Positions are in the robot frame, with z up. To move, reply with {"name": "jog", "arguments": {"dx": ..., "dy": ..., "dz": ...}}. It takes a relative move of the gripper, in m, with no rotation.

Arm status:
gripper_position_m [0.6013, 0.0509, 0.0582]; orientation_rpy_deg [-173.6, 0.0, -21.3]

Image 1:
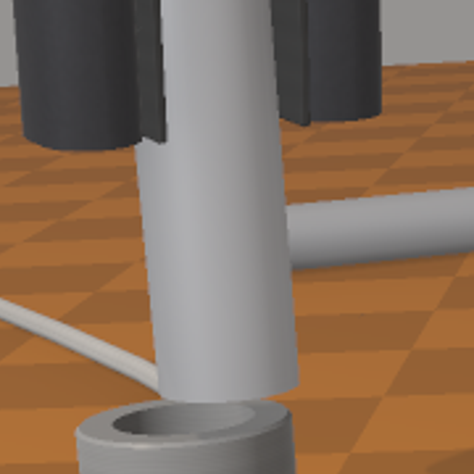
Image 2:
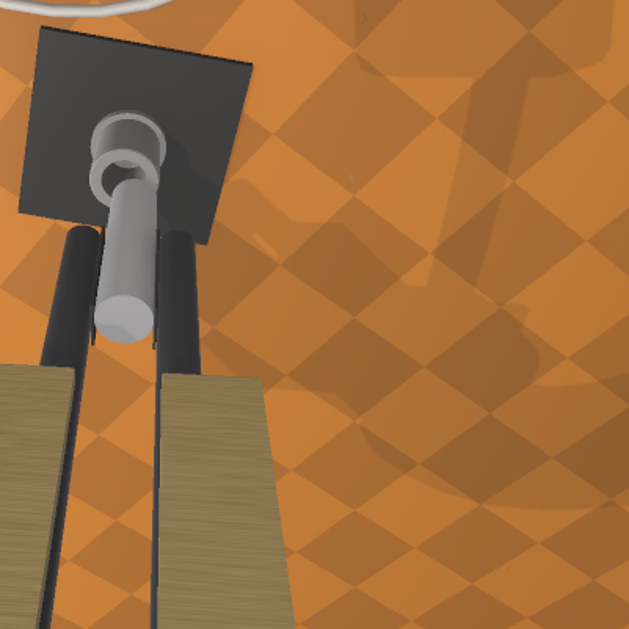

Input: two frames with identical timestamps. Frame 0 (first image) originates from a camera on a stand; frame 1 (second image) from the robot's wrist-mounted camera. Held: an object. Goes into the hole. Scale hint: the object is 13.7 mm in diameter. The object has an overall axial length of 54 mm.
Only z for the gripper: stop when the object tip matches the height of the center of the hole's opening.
{"name": "jog", "arguments": {"dx": 0.0000, "dy": 0.0000, "dz": -0.0032}}
